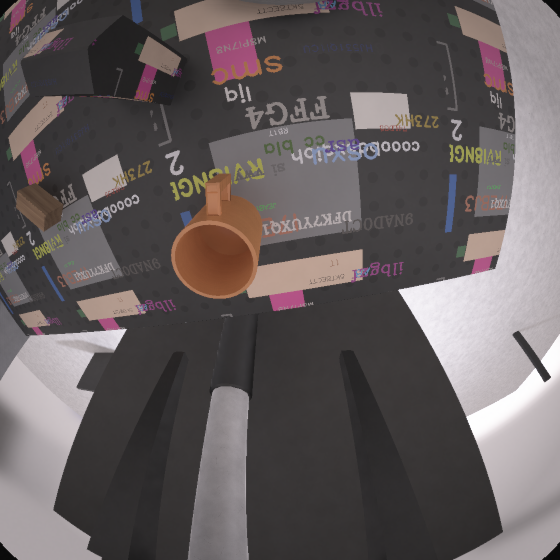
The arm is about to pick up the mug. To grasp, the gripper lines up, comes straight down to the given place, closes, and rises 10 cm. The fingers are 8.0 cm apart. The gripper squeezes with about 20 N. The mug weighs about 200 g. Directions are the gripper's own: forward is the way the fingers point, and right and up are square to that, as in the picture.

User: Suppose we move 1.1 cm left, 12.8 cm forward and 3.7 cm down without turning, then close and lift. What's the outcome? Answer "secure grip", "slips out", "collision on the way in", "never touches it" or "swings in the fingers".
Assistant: collision on the way in

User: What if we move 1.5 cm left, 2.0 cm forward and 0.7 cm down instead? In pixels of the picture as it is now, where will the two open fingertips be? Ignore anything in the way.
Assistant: (176, 336) and (307, 336)

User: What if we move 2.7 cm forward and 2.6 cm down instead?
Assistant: (207, 348) and (326, 347)

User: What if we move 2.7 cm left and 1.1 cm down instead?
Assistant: (151, 364) and (287, 369)

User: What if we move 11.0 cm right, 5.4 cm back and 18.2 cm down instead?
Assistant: (342, 491) and (410, 475)

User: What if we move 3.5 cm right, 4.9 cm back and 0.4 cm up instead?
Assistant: (244, 450) and (437, 425)

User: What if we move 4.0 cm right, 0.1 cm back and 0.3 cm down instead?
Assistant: (261, 363) and (406, 352)

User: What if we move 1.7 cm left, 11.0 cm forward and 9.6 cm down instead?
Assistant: (221, 331) and (292, 331)
